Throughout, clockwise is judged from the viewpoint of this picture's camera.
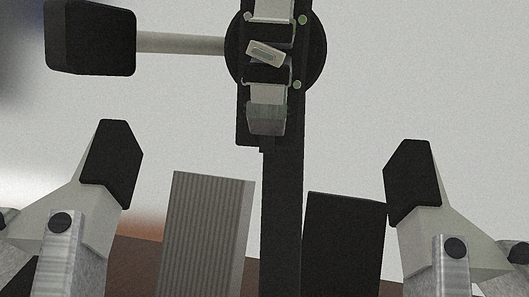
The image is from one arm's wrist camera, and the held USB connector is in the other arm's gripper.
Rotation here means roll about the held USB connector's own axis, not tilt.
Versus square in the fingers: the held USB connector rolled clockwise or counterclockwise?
clockwise

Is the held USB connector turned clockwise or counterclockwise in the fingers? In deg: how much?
clockwise, 19 degrees
